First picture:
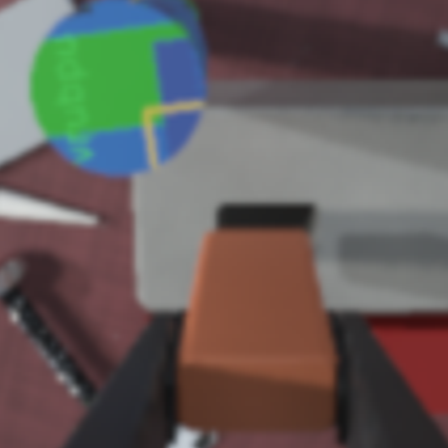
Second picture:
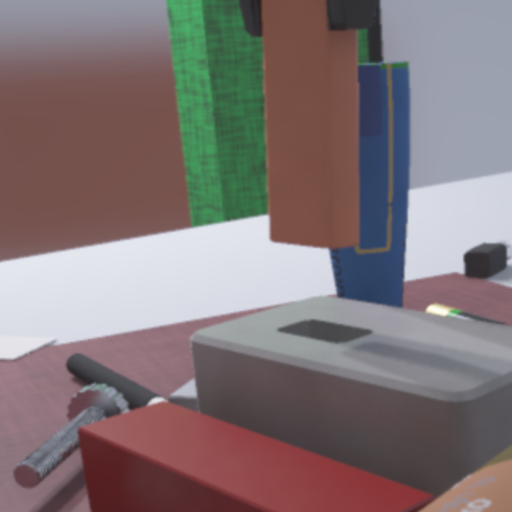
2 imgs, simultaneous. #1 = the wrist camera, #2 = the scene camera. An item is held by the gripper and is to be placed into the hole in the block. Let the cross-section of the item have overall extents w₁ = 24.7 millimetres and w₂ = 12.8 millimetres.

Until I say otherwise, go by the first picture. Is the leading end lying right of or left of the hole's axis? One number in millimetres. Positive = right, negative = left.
-3.0

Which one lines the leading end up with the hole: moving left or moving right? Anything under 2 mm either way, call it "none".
Right

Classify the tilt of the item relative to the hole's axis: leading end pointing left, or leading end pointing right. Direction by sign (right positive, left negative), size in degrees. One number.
0

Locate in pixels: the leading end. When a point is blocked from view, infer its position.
(256, 256)

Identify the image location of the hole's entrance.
(268, 230)

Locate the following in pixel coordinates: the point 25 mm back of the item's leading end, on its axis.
(256, 288)

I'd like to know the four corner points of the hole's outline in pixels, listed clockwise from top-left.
(214, 202), (322, 202), (321, 258), (215, 258)

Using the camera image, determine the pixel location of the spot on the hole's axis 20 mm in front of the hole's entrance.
(269, 257)

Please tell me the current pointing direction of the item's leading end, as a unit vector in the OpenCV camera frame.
[0.00, -0.14, 0.99]

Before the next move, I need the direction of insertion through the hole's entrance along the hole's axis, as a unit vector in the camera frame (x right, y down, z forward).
[0.00, -0.21, 0.98]

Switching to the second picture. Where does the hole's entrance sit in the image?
(324, 330)

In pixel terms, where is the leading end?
(313, 243)

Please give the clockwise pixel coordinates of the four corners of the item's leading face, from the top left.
(269, 242), (299, 238), (359, 245), (329, 249)

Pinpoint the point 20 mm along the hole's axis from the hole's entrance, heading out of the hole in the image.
(319, 259)

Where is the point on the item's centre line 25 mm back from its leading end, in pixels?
(311, 148)

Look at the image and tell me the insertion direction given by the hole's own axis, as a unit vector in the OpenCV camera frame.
[0.06, 0.95, 0.32]

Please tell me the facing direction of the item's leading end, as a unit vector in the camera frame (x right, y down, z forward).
[0.01, 0.96, 0.27]

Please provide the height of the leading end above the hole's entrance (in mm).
23.8

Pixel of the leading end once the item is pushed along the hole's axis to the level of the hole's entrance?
(320, 328)

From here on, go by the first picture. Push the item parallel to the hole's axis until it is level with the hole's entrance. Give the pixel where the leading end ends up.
(256, 225)
